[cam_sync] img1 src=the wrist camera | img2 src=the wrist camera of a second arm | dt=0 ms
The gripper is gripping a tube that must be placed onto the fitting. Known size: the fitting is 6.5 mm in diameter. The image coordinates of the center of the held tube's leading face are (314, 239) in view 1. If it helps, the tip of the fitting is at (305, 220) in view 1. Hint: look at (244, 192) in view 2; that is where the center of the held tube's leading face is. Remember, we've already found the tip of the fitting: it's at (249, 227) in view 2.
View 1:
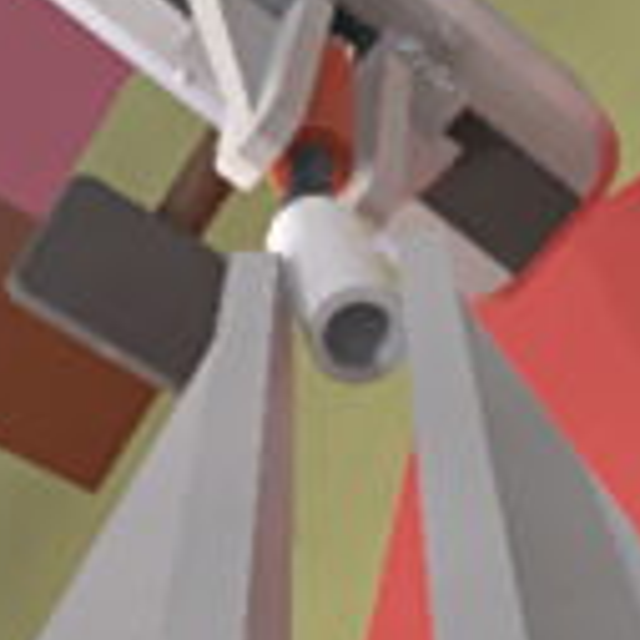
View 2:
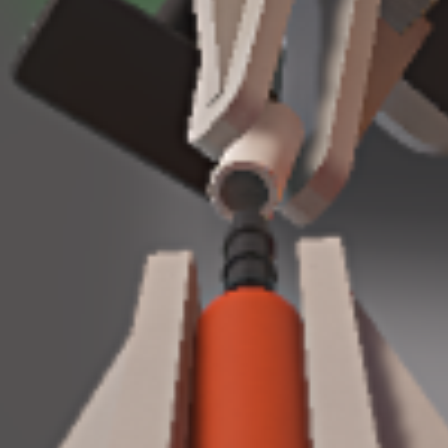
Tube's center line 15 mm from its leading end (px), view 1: (335, 284)
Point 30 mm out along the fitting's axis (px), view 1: (297, 299)
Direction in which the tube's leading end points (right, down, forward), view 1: [-0.15, -0.32, 0.94]
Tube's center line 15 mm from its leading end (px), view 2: (259, 159)
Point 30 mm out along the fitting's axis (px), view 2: (248, 141)
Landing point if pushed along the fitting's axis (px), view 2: (244, 255)
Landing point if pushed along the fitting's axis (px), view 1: (318, 192)
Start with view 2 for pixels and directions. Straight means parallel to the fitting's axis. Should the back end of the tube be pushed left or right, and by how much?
Left, 8.8°
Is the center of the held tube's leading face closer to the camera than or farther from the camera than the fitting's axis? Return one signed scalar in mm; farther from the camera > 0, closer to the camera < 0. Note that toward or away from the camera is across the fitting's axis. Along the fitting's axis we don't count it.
4
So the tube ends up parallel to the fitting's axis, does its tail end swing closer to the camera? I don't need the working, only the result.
Yes
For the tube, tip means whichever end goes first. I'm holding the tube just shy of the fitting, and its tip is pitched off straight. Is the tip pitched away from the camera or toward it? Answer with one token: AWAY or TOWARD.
TOWARD
